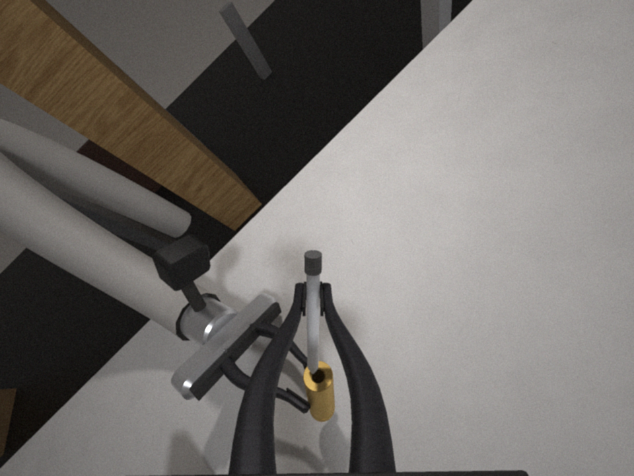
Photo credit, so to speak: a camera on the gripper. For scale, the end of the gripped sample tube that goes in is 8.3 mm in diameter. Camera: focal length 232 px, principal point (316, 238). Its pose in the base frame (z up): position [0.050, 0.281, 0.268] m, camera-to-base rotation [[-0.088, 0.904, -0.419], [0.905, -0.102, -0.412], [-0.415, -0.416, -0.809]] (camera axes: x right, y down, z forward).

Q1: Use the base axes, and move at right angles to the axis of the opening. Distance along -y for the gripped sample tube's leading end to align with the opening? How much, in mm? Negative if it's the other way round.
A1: -4.2
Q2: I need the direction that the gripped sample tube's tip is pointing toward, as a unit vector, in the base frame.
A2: [0.65, -0.27, -0.71]
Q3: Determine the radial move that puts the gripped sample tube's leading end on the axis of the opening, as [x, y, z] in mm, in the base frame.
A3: [1.1, 4.2, -0.6]
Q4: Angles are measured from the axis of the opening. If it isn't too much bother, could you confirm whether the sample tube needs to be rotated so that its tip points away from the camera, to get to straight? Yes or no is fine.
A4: Yes
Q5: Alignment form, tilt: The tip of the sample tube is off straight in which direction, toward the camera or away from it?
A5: The tip is off straight by 8° toward the camera.
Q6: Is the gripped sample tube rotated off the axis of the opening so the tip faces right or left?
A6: left
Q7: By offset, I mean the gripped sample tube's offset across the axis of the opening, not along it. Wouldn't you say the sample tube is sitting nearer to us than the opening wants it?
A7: No
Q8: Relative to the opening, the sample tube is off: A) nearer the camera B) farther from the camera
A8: B
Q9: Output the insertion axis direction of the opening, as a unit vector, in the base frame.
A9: [0.53, -0.25, -0.81]
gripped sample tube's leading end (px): (312, 372)
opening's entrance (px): (318, 375)
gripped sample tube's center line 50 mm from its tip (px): (313, 322)
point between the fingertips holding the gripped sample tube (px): (313, 285)
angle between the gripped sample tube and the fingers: 90°
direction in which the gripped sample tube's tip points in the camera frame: [-0.01, 0.91, 0.41]
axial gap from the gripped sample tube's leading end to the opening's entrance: 0.3 mm
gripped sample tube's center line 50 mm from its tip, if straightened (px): (306, 331)
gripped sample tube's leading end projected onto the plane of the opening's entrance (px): (312, 373)
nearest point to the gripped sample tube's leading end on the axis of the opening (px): (318, 375)
